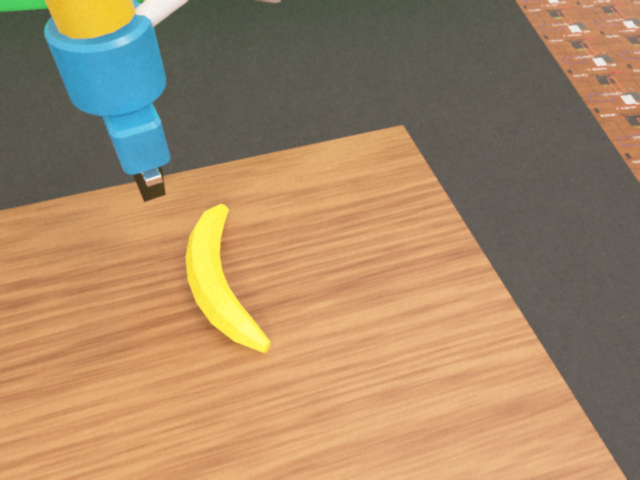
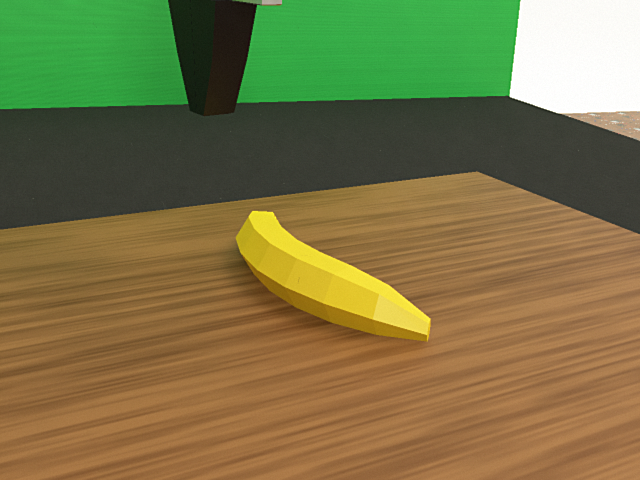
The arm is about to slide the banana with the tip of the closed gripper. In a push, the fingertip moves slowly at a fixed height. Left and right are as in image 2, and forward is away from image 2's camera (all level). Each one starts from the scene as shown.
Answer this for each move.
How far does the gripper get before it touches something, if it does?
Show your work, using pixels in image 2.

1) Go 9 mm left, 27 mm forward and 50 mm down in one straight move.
Path of the gripper's tip: (212, 113) to (202, 194)
Height above the table: 85 mm to 34 mm
Nothing is in the way.
Answer: All the way

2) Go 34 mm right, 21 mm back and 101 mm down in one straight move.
Path of the gripper's tip: (212, 113) to (275, 318)
Height above the table: 85 mm to -17 mm
After 64 mm, a finger hits the banana at (262, 236).
Answer: About 64 mm

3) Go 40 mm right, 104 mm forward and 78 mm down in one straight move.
Path of the gripper's tip: (212, 113) to (295, 203)
Height above the table: 85 mm to 7 mm
Nothing is in the way.
Answer: All the way
